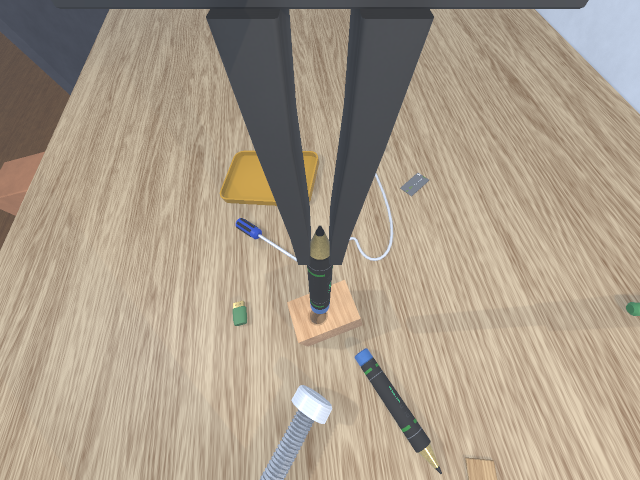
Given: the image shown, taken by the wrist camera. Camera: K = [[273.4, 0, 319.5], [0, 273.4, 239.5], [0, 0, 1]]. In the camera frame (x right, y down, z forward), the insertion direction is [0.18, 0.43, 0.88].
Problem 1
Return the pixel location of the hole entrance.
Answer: [317, 315]
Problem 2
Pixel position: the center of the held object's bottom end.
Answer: [320, 305]
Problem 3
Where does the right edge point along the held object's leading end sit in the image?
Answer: [328, 305]
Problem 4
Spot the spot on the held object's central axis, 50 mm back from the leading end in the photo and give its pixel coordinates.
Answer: [320, 280]
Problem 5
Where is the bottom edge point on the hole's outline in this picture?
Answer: [317, 323]
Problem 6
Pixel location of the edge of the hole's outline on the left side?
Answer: [309, 315]
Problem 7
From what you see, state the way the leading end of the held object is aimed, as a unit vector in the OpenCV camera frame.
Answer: [0.00, 0.55, 0.84]
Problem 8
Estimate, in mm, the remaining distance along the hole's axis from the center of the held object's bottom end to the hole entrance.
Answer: Can't tell exactly from this far: roughly 38 to 67 mm. A closer look would settle it.
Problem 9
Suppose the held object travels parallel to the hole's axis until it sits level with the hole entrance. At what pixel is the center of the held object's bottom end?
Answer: [328, 314]
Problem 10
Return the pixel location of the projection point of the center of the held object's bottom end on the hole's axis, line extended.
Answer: [308, 305]
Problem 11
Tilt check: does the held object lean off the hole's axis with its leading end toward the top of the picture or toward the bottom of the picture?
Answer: Down
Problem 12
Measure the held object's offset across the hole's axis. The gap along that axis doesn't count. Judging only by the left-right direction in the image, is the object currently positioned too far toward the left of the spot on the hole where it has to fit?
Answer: No
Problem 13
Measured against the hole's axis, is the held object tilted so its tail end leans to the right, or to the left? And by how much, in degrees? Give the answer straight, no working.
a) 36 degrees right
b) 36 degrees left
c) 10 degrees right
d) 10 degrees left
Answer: c
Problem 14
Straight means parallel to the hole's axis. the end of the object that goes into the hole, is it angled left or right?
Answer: left
